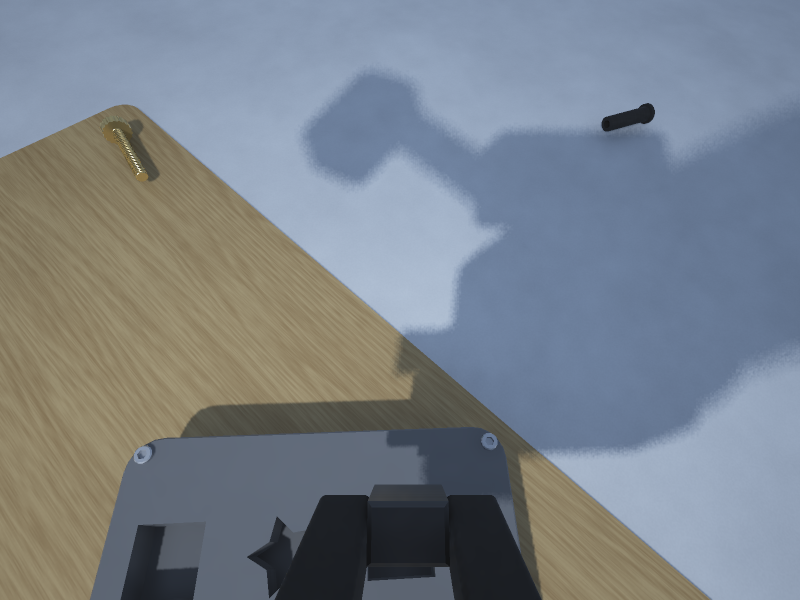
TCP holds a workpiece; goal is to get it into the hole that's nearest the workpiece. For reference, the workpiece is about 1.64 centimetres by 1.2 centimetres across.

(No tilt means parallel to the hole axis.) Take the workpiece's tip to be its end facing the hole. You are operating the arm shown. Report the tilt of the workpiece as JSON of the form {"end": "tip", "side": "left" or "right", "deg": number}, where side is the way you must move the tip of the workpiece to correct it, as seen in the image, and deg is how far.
{"end": "tip", "side": "left", "deg": 3}
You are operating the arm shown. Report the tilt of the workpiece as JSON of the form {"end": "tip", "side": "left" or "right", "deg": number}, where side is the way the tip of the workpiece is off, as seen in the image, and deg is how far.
{"end": "tip", "side": "right", "deg": 3}
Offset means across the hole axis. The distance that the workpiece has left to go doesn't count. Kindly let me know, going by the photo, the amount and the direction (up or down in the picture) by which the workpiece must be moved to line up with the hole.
Down, 8.1 mm
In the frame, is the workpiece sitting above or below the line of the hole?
Above
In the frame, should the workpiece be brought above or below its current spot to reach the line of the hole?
Below
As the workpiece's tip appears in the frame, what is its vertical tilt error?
Tip tilted up
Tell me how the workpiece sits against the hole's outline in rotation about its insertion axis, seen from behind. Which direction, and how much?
Clockwise, 2 degrees
